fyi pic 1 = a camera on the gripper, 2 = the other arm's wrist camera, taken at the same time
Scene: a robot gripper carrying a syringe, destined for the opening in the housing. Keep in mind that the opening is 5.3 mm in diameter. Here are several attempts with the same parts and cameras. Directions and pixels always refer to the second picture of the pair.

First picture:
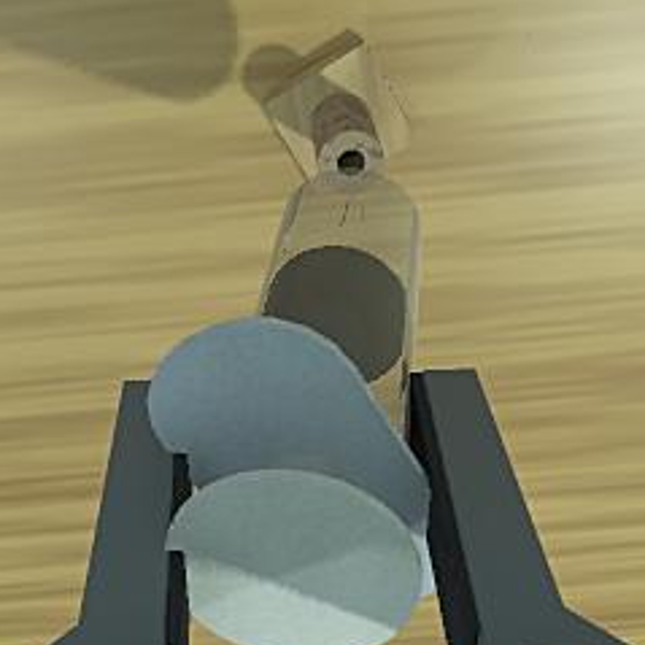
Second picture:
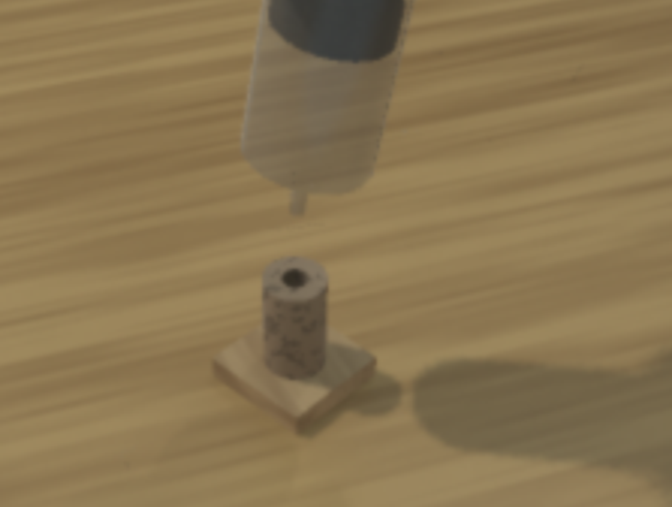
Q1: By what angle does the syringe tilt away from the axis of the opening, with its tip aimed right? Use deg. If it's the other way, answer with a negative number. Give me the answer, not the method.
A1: -9.4

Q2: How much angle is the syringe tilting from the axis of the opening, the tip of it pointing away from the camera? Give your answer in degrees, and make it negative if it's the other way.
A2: -4.8

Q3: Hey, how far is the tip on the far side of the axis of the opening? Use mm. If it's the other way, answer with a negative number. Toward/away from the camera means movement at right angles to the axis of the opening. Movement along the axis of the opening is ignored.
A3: +1.1
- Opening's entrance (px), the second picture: (295, 278)
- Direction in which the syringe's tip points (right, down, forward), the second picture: [-0.20, 0.65, 0.74]

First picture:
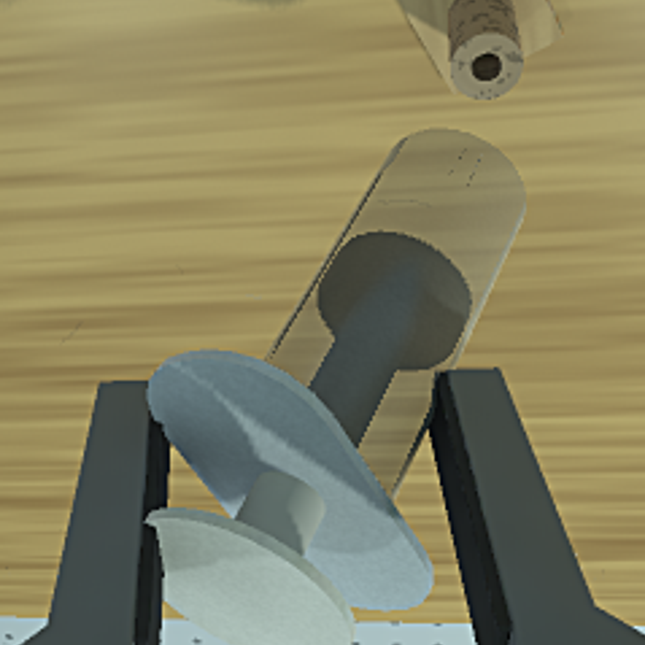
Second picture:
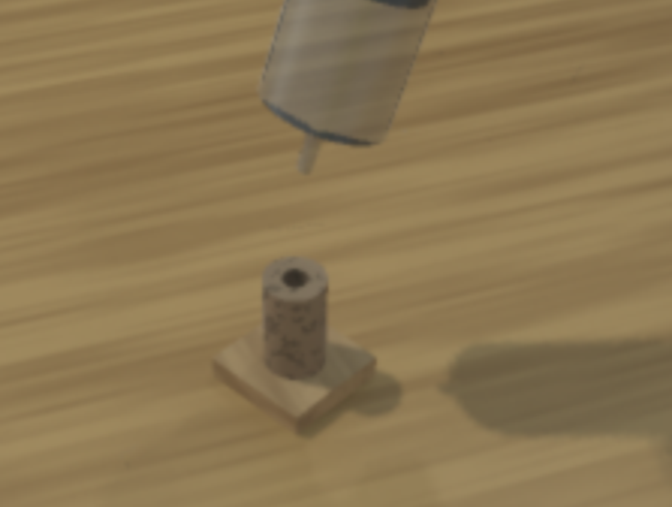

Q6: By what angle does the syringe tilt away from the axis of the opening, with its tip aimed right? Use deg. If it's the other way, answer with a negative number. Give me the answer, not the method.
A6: -17.1

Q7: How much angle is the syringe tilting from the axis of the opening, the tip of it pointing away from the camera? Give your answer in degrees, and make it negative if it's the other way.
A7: -11.7

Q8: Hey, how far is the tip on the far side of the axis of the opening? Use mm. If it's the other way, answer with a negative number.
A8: +4.8
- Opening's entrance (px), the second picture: (295, 278)
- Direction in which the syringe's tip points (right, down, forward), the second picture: [-0.33, 0.71, 0.63]

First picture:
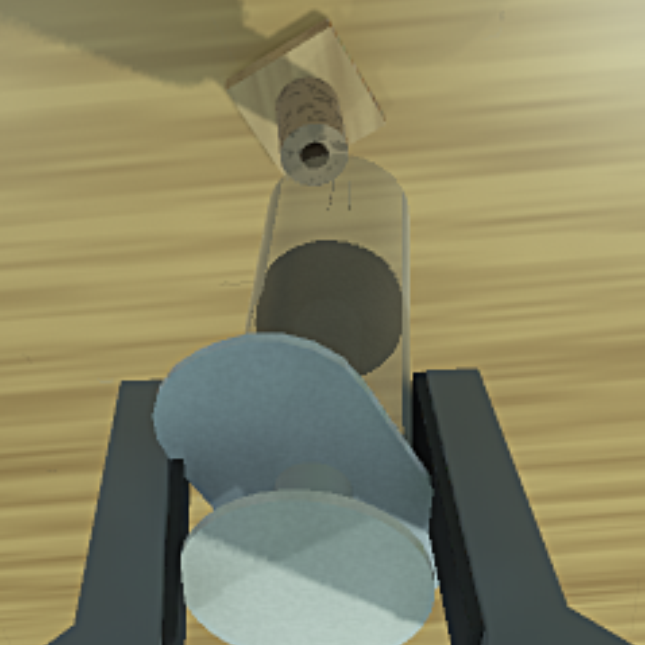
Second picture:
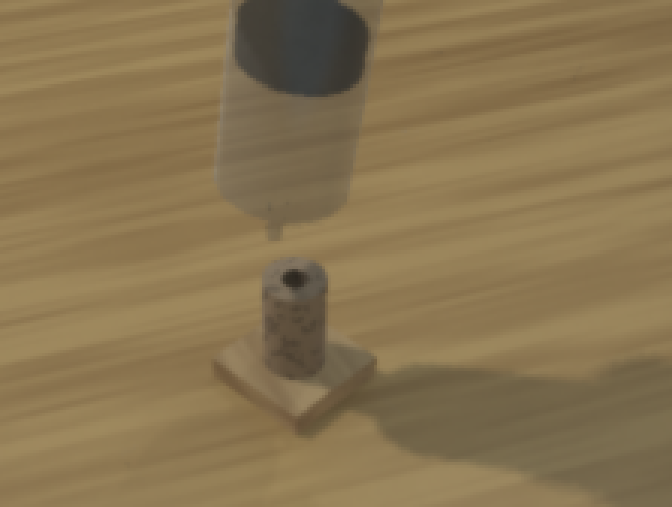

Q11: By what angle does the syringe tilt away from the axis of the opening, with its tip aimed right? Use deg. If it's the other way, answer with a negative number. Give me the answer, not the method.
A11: -7.1

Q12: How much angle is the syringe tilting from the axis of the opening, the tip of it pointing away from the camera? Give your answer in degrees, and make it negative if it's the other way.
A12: -3.0

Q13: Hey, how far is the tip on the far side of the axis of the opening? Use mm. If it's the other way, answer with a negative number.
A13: -0.7
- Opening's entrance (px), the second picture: (295, 278)
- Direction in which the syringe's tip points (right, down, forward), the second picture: [-0.16, 0.63, 0.76]

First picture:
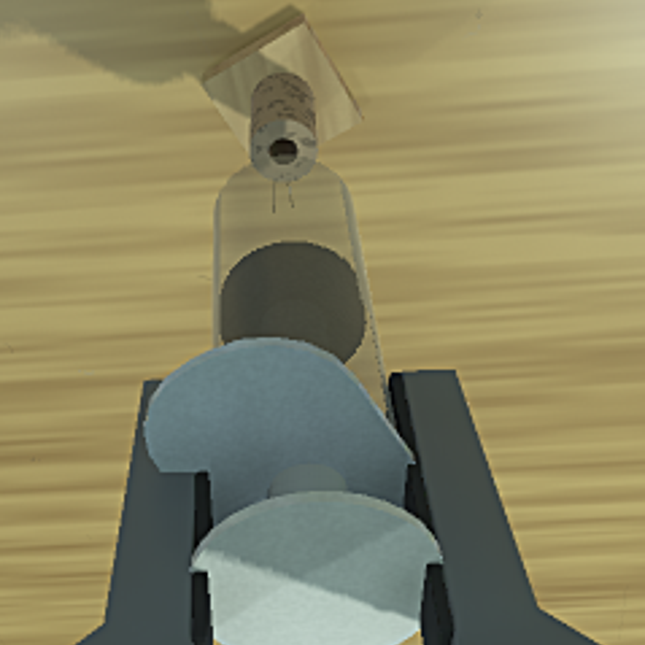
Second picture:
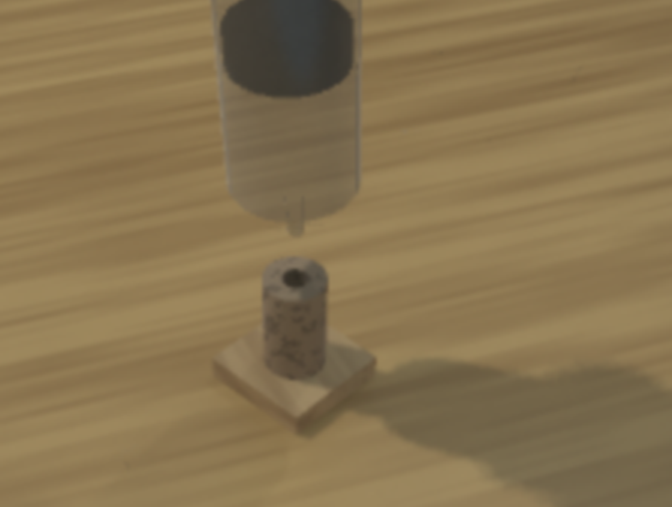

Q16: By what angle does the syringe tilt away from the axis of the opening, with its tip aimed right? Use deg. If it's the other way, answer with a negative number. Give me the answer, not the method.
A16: +2.3

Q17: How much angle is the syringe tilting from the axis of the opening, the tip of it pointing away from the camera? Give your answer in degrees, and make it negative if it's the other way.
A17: 0.0

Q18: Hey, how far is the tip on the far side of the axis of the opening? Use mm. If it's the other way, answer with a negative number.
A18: +1.4
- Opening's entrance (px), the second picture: (295, 278)
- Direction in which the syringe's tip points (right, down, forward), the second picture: [0.00, 0.59, 0.81]

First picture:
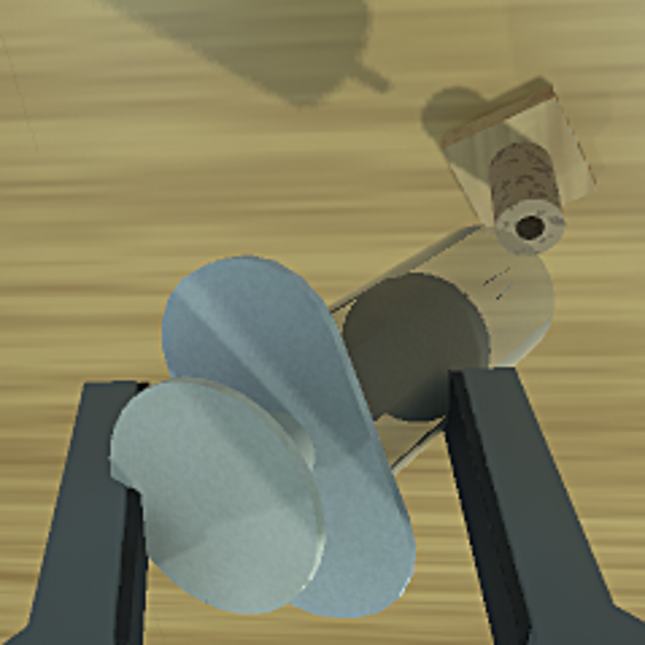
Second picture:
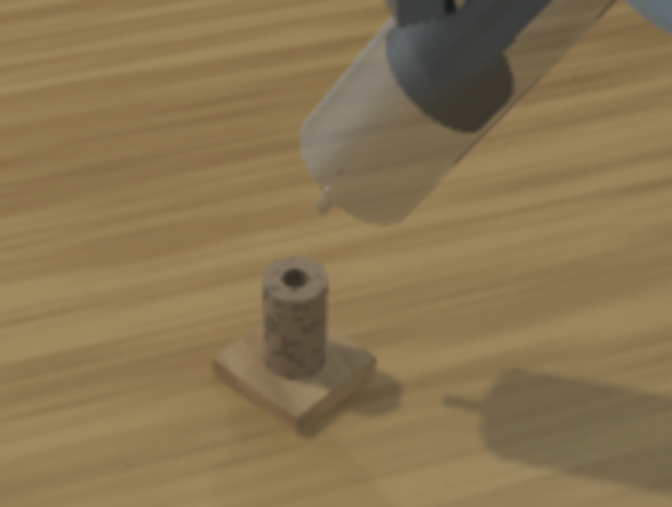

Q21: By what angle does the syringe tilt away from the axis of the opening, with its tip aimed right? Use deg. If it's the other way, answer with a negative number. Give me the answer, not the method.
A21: -31.8

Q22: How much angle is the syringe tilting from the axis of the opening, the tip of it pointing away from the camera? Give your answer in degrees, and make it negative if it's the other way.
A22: +7.6

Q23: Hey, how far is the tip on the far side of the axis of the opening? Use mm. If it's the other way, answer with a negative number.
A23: +1.0
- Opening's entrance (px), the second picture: (295, 278)
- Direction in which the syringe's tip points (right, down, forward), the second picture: [-0.56, 0.40, 0.72]

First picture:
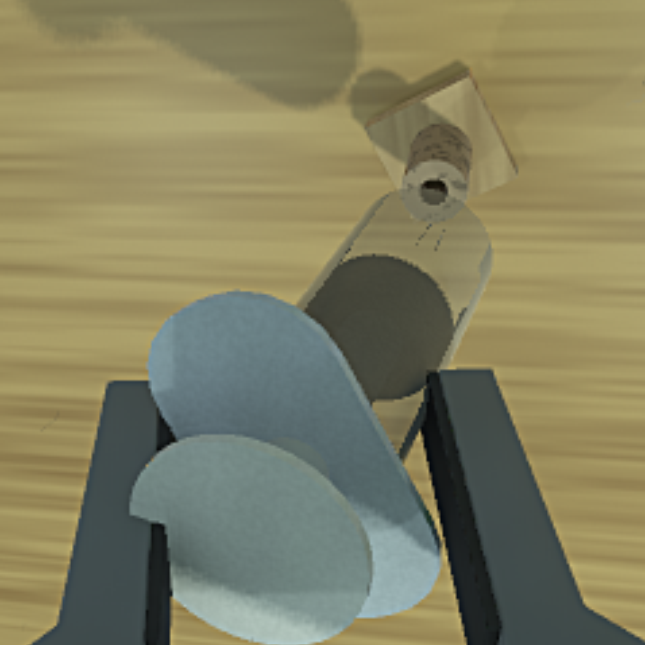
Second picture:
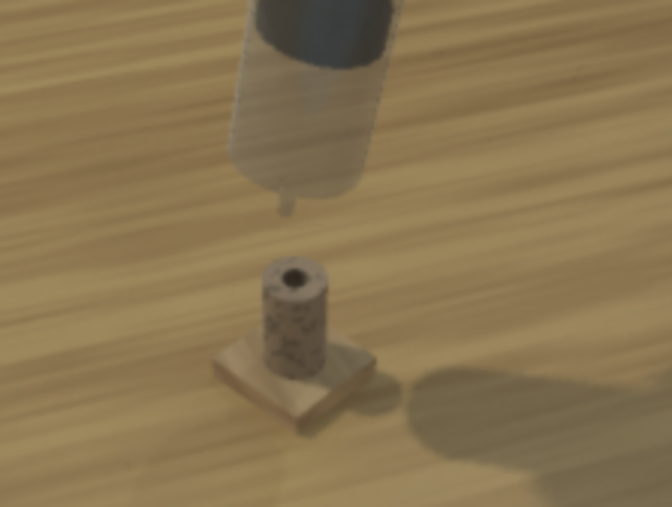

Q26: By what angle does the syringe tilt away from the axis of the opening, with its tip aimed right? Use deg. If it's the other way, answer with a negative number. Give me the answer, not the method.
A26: -9.3

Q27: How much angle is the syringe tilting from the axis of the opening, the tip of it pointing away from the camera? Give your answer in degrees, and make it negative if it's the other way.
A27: -2.5

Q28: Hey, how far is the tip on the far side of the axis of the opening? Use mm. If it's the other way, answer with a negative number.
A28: -0.5
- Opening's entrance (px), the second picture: (295, 278)
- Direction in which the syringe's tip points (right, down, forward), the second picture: [-0.20, 0.62, 0.76]
